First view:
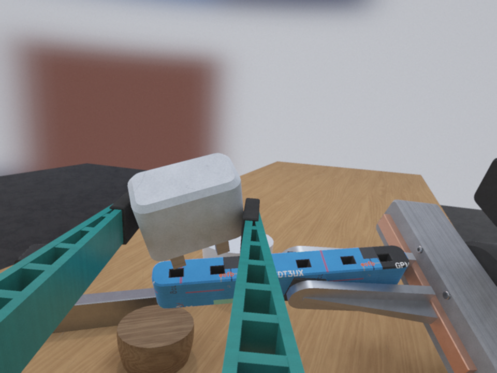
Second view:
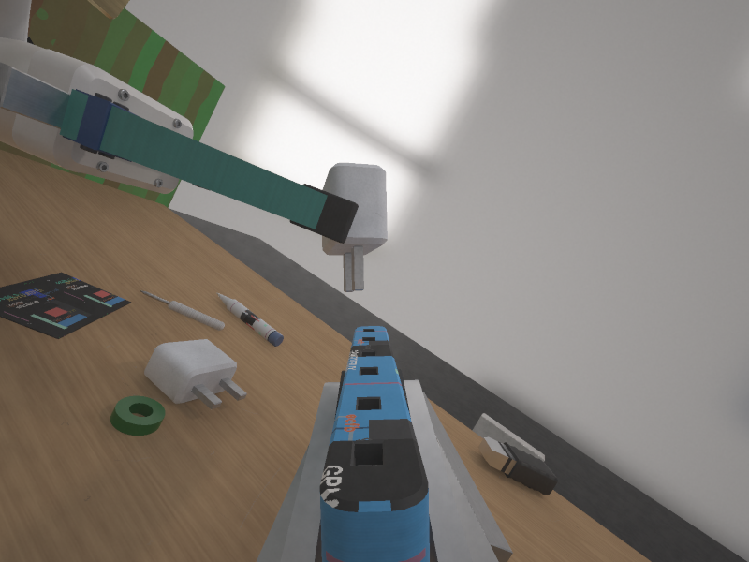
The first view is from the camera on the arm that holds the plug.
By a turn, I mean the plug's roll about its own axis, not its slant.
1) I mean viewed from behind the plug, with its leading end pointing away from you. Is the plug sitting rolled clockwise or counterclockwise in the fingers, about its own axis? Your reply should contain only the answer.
Counterclockwise
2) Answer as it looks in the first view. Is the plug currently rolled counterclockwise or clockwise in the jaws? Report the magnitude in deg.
Counterclockwise, 24.5°
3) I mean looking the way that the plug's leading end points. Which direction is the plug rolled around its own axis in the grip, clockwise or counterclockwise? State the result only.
Counterclockwise
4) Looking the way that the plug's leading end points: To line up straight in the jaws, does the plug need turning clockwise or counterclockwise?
Clockwise
